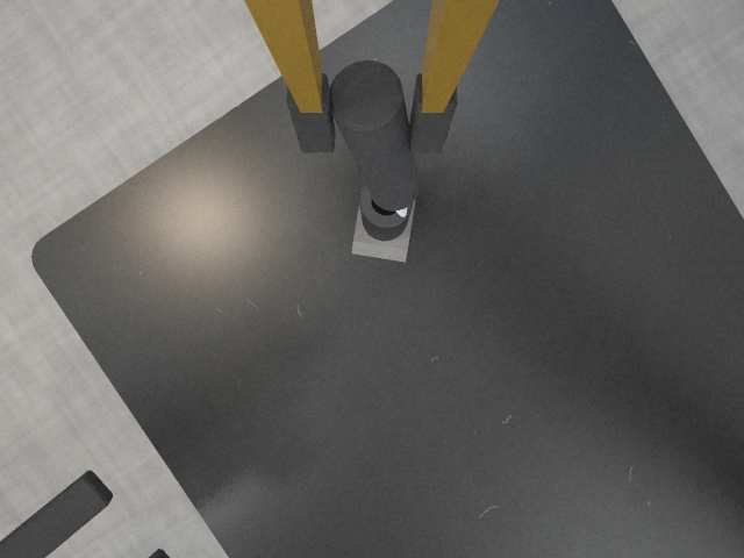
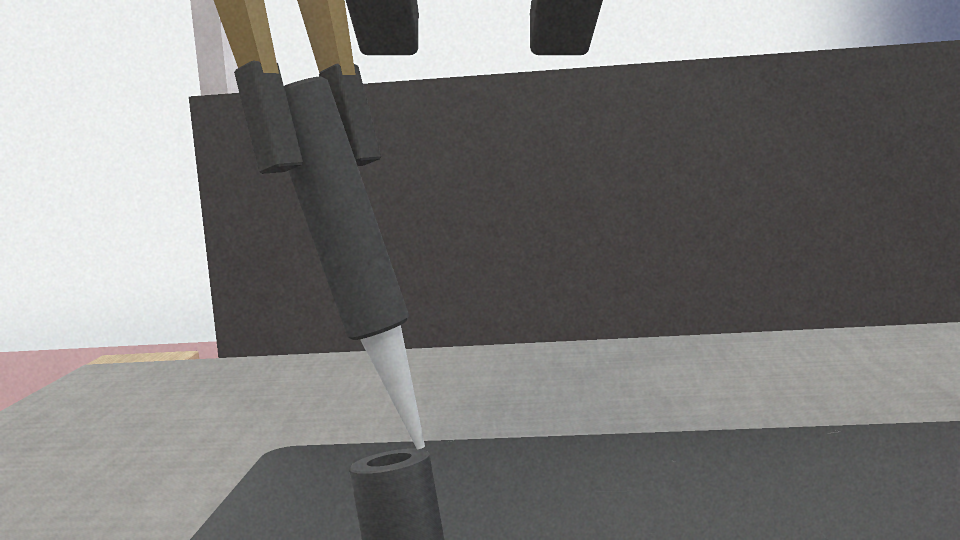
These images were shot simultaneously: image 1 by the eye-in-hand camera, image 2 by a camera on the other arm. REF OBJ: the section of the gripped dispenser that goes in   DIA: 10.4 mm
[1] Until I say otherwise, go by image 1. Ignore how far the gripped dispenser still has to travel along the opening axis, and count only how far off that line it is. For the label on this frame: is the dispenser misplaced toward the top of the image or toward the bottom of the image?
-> Bottom
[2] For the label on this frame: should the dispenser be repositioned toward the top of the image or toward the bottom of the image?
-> Top
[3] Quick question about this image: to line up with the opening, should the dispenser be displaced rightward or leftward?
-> It should be displaced leftward.
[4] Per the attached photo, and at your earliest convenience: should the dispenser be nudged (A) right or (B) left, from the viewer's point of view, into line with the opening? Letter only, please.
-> B
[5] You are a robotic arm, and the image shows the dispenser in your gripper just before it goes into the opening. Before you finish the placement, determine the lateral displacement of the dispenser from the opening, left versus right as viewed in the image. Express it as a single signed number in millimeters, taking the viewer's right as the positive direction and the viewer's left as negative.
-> +6 mm
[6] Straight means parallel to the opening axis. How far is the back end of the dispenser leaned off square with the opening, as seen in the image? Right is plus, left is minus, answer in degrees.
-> -8°
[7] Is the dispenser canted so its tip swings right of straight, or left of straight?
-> Right
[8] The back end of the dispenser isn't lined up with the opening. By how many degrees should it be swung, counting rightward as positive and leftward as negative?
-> +8°
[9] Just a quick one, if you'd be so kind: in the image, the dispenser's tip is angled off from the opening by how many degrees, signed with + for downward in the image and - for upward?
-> +5°
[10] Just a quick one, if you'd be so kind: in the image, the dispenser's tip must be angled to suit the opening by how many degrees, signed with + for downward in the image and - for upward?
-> -5°
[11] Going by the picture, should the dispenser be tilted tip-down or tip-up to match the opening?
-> tip-up
